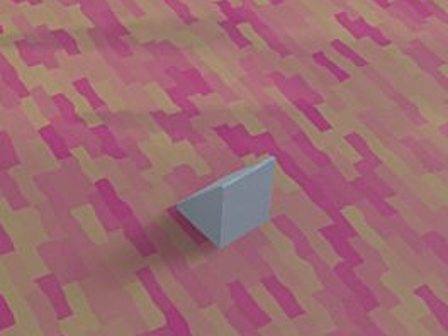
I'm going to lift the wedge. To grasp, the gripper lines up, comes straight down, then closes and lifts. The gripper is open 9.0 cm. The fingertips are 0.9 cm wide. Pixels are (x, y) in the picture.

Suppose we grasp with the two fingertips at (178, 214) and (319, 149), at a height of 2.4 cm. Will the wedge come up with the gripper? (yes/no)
yes
